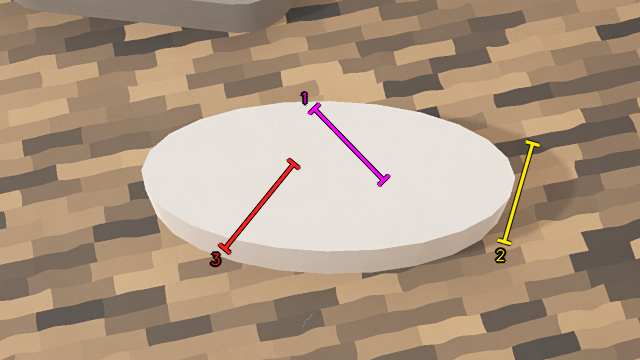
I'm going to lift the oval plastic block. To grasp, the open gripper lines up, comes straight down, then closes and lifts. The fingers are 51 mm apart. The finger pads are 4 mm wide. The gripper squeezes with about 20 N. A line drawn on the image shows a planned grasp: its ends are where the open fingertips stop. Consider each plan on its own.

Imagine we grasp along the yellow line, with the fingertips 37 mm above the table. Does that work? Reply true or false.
false

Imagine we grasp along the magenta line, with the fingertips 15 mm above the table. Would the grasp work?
No.
